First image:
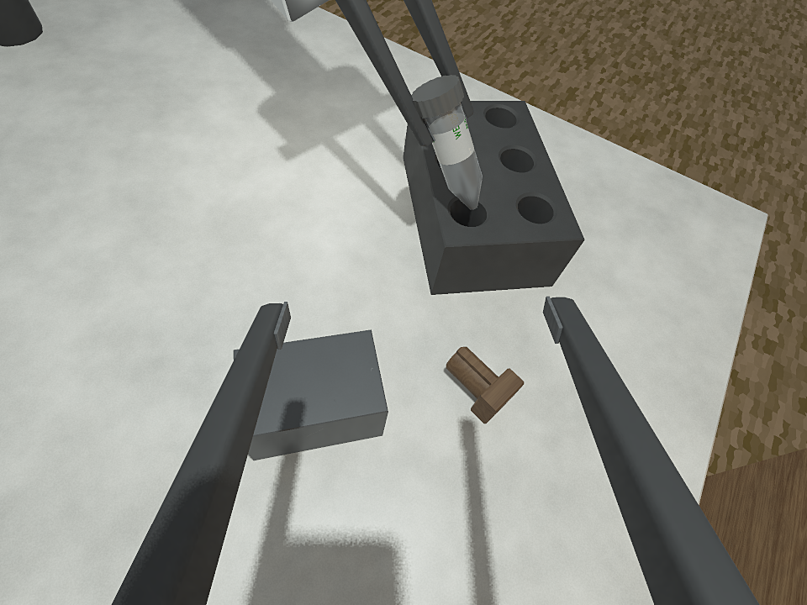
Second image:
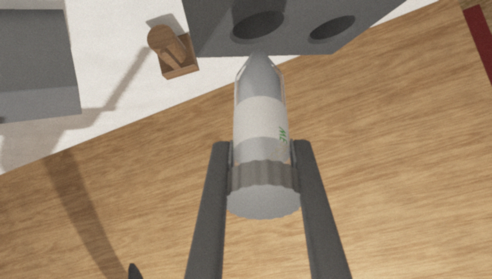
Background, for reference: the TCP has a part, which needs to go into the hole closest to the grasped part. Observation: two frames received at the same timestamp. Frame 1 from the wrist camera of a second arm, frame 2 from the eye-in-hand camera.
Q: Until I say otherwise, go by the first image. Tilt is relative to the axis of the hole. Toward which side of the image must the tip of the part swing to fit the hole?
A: Left

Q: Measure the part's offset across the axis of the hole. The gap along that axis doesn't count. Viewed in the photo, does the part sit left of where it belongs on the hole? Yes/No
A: No

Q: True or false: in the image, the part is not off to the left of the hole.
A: True

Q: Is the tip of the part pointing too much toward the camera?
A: Yes

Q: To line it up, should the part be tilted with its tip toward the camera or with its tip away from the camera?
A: Tilt it 5° with its tip away from the camera.

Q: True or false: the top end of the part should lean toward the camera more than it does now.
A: True

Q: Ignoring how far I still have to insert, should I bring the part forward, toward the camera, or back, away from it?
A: I should bring it back.

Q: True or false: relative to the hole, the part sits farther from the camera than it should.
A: False
